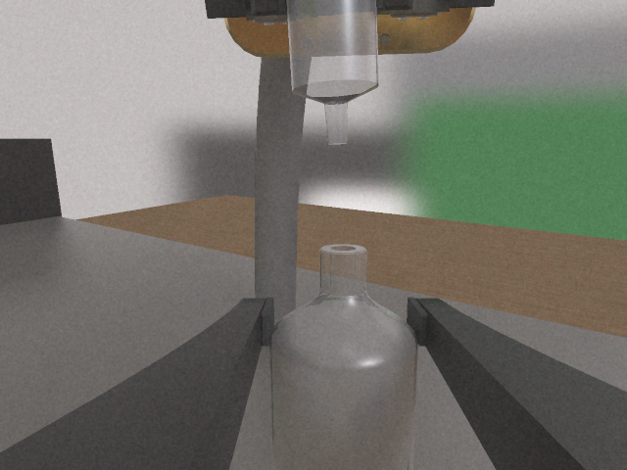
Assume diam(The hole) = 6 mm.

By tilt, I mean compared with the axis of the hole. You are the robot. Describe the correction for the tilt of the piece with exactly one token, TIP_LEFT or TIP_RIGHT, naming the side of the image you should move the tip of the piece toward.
TIP_LEFT
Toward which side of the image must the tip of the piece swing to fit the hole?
Left
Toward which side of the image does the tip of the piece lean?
Right
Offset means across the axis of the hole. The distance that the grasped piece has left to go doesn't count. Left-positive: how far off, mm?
1.5 mm
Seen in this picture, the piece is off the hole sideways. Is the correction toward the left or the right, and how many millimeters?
Toward the right, 1.5 mm
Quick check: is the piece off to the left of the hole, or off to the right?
It's off to the left.
